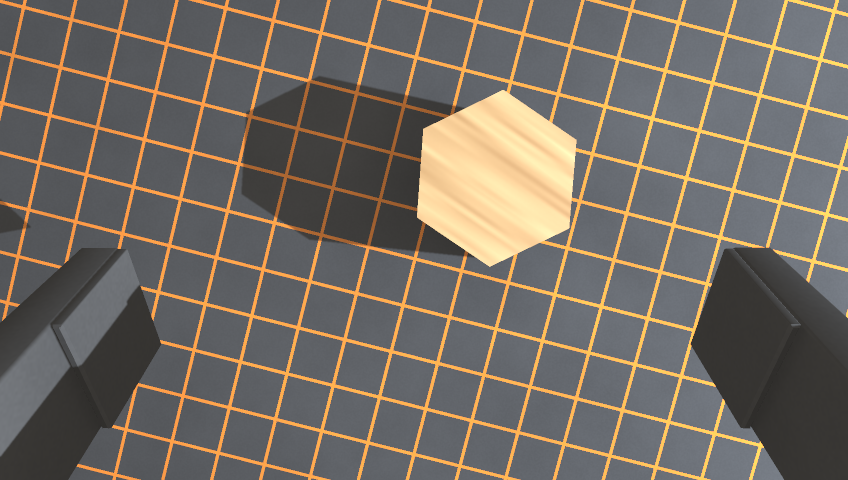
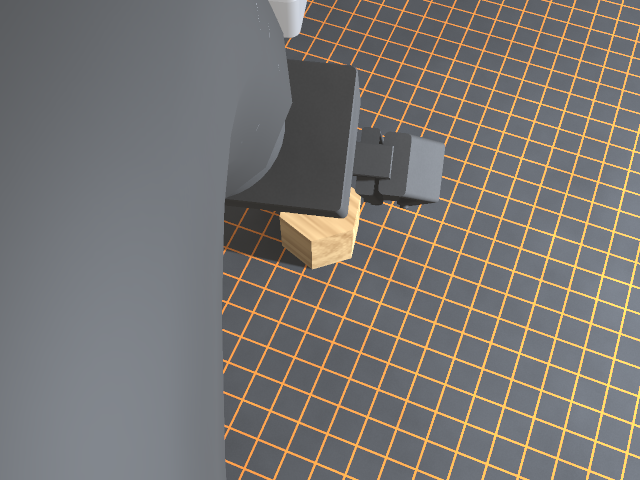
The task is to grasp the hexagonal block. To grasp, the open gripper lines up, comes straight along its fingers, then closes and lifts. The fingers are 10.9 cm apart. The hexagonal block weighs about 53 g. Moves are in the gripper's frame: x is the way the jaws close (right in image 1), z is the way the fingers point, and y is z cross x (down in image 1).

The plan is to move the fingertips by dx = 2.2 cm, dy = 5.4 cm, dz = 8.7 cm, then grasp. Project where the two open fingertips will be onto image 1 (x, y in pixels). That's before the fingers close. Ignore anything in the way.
(341, 266) and (623, 266)

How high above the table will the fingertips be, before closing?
1.1 cm

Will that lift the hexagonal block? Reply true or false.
false

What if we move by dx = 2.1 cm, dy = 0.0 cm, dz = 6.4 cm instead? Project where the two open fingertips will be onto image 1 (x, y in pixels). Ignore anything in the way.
(311, 162) and (678, 162)

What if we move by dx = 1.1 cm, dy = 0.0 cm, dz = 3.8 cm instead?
(256, 205) and (684, 205)

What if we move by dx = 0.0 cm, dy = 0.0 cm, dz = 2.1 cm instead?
(186, 241) and (665, 241)

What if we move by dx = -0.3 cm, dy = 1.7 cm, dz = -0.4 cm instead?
(145, 376) and (675, 376)

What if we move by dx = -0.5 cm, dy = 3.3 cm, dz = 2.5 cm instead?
(205, 334) and (612, 334)

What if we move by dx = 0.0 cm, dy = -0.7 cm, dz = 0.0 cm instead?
(135, 269) and (715, 268)

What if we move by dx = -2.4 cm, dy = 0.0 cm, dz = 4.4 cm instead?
(129, 194) and (540, 193)
